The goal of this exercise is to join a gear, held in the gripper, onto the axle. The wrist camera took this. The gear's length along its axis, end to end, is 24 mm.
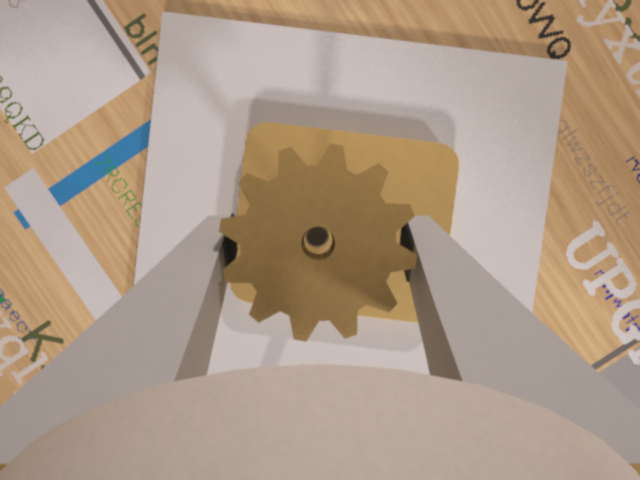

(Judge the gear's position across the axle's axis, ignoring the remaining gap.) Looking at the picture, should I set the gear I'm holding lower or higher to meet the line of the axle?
higher
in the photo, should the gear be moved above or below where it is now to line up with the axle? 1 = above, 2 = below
1
